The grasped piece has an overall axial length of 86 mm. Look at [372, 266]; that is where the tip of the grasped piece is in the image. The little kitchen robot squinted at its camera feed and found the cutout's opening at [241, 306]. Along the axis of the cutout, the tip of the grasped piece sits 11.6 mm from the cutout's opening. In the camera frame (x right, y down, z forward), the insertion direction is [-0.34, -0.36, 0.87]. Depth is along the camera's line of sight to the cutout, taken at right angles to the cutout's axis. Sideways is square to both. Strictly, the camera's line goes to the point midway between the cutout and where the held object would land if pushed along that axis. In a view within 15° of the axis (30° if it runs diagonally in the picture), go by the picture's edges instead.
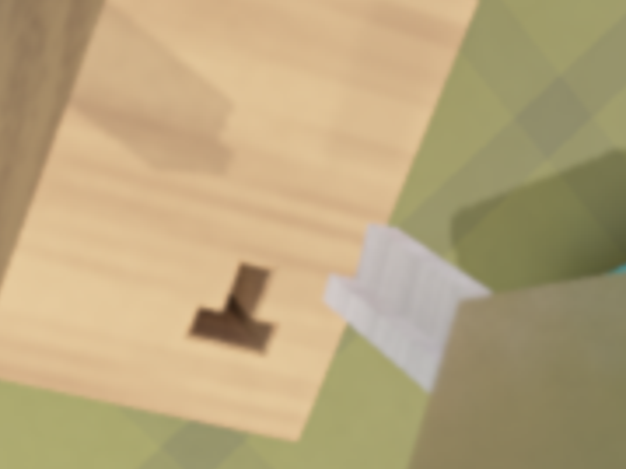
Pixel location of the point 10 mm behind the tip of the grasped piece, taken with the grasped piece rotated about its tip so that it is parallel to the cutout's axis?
[413, 307]
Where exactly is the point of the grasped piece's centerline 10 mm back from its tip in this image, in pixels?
[407, 292]
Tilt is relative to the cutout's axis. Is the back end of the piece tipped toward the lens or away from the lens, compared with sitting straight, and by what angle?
Toward the lens, 9°
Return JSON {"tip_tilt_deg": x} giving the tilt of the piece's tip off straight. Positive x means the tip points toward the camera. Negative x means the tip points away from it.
{"tip_tilt_deg": -9}
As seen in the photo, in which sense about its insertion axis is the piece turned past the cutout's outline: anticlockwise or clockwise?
anticlockwise
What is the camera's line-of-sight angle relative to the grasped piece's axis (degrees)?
23°
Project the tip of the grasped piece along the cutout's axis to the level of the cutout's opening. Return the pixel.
[329, 222]
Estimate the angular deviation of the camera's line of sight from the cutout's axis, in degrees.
31°
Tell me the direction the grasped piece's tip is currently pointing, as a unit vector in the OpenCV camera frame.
[-0.28, -0.22, 0.93]
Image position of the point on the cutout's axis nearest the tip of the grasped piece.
[280, 354]
